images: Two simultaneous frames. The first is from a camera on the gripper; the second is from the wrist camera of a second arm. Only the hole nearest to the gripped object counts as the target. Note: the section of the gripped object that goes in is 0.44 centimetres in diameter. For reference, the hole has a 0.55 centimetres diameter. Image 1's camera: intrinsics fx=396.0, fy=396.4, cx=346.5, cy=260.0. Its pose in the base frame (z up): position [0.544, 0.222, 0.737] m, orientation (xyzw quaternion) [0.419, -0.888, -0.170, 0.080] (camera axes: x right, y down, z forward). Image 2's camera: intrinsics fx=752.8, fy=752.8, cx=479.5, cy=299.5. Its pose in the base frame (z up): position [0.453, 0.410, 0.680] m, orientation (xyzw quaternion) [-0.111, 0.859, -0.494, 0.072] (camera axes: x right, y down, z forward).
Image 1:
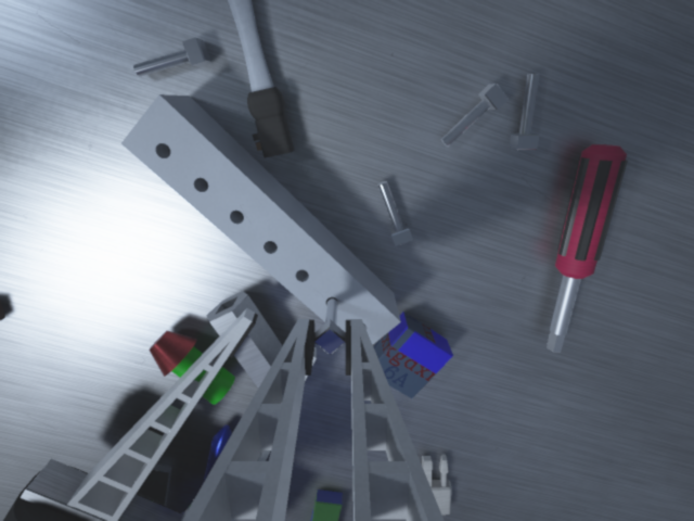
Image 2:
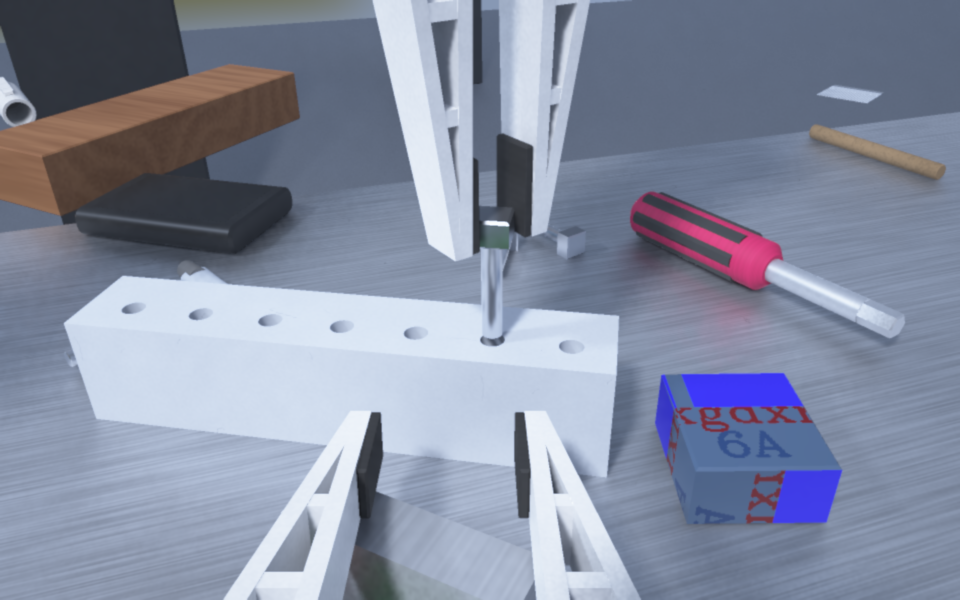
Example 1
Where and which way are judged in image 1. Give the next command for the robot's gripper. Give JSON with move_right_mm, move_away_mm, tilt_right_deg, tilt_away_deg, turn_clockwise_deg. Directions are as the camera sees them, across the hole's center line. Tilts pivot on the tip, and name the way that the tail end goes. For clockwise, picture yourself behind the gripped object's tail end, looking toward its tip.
{"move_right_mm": -0.1, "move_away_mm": 0.3, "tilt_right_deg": 0, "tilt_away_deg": 0, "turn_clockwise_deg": 0}

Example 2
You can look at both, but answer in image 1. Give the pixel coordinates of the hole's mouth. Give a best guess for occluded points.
x=332, y=302

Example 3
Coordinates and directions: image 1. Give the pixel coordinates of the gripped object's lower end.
x=332, y=303

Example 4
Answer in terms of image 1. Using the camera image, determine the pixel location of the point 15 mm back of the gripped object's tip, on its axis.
x=331, y=322

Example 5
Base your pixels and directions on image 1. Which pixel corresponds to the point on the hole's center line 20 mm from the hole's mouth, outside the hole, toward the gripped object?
x=330, y=328

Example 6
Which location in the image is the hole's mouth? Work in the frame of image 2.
x=492, y=339

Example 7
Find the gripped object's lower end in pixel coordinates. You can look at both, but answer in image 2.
x=492, y=333

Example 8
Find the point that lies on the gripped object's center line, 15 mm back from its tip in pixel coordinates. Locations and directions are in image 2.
x=491, y=273

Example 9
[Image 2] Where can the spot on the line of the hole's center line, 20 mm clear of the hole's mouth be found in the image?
x=491, y=257

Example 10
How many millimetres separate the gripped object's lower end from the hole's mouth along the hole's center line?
1.3 mm

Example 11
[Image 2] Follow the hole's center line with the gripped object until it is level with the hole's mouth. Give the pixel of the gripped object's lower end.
x=492, y=338

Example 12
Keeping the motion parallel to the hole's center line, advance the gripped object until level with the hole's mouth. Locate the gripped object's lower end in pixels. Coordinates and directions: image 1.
x=332, y=302
